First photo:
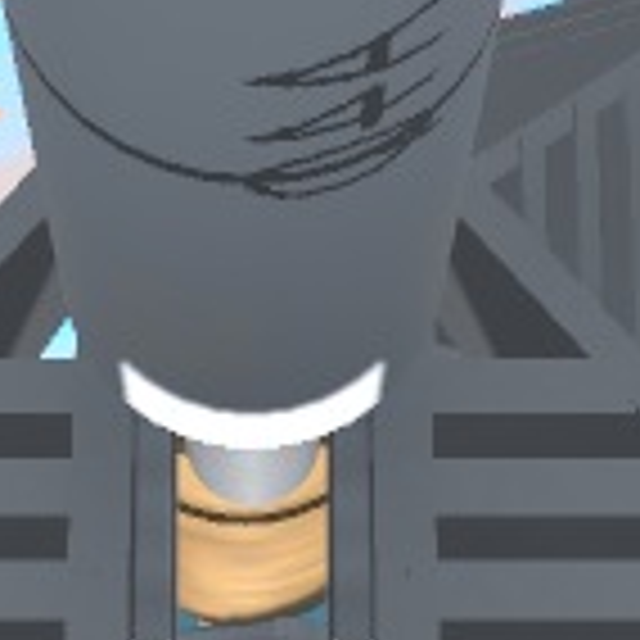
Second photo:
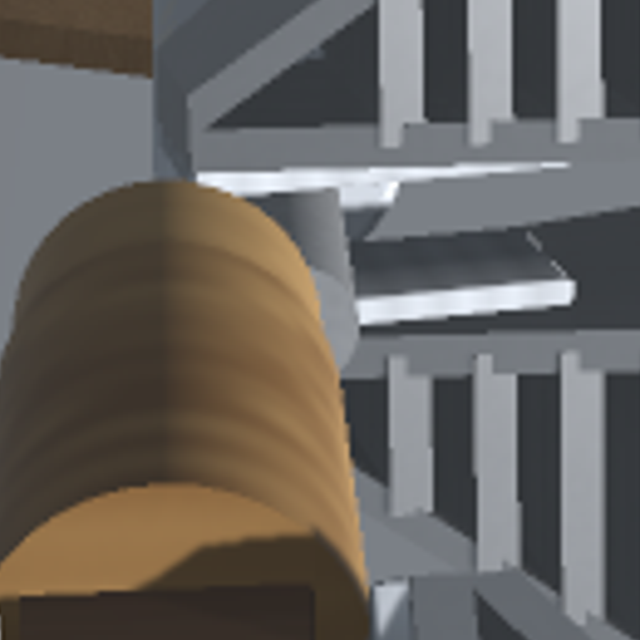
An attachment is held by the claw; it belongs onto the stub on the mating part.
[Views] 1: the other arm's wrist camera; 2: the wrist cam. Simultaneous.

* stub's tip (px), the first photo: (252,439)
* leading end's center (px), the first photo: (244,305)
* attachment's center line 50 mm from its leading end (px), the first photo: (246,531)
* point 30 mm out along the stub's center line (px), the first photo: (252,568)
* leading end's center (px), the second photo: (167,326)
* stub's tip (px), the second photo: (296,327)
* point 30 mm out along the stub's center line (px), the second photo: (324,585)
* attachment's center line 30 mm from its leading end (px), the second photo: (170,585)
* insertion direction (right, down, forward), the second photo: [-0.05, -0.40, 0.91]
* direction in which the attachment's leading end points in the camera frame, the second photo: [-0.05, -0.40, 0.91]
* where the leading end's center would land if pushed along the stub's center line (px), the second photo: (167,325)
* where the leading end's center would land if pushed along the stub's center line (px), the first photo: (244,304)
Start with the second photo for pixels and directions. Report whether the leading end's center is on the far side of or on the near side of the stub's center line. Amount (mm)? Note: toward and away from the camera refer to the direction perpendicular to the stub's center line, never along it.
near side, 0.4 mm
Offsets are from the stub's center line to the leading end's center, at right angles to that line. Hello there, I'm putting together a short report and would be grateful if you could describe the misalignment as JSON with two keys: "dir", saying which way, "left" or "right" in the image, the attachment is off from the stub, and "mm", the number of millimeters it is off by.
{"dir": "left", "mm": 5.6}
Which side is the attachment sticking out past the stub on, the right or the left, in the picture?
left
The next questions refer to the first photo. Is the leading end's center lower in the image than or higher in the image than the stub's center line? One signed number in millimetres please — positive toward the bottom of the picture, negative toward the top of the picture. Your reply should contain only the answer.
-5.6
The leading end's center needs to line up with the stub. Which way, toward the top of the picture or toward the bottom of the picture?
down
